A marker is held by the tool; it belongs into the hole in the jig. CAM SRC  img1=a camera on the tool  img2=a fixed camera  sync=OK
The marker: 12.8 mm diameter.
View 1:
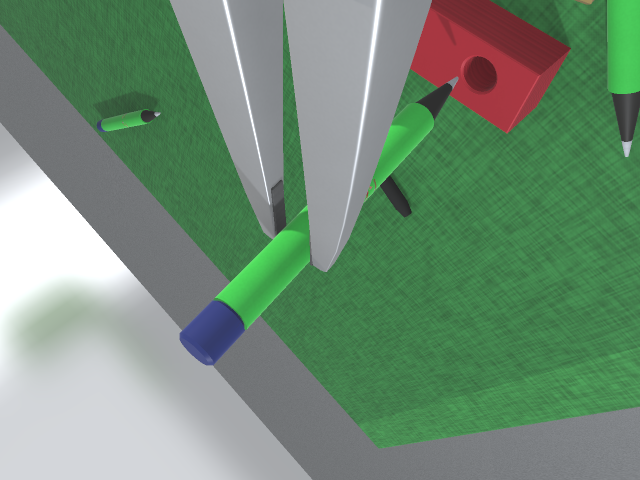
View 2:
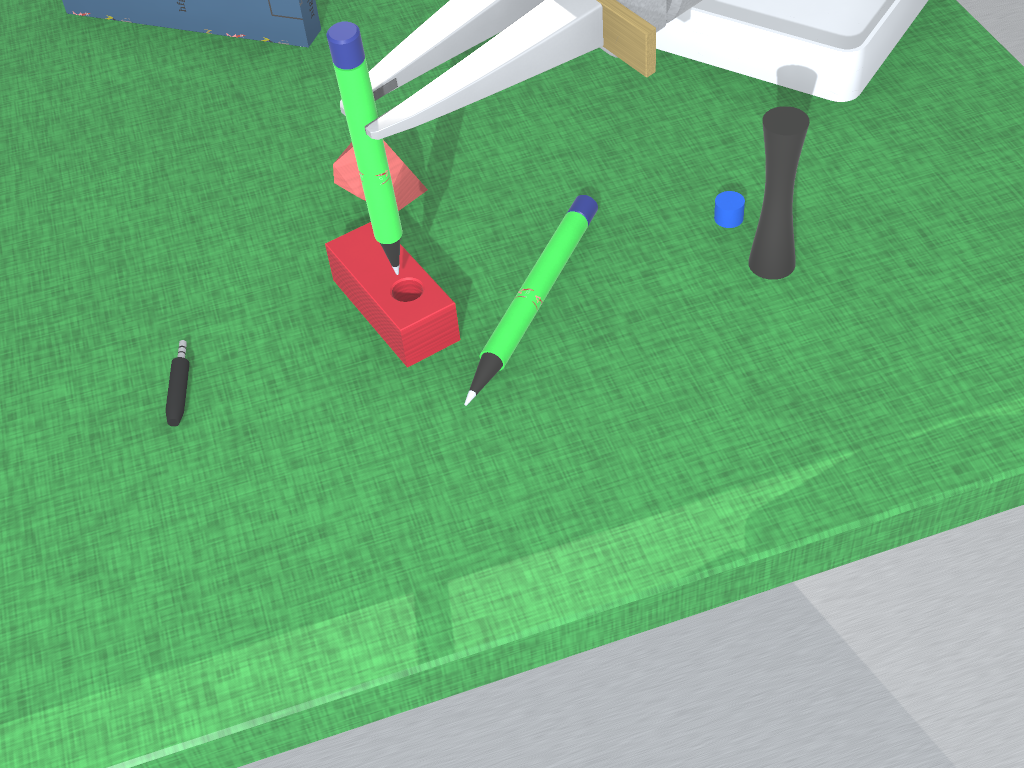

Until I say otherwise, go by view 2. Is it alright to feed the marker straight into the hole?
No. Tilt the marker's tail end 6° farther from the camera, pivoting on its leading end. Shift the marker 3.1 mm right and 4.3 mm closer to the camera. Then push it straight in.
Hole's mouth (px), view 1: (478, 75)
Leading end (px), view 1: (457, 78)
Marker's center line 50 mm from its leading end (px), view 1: (386, 151)
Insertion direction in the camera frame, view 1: [0.67, -0.56, 0.49]
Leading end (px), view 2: (397, 273)
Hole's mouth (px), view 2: (407, 289)
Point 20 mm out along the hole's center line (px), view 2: (401, 258)
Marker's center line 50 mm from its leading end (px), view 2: (381, 201)
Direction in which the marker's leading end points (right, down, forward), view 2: [0.08, 0.57, 0.82]
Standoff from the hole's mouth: 7.0 mm
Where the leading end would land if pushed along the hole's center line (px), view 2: (399, 284)
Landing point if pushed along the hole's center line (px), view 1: (466, 70)
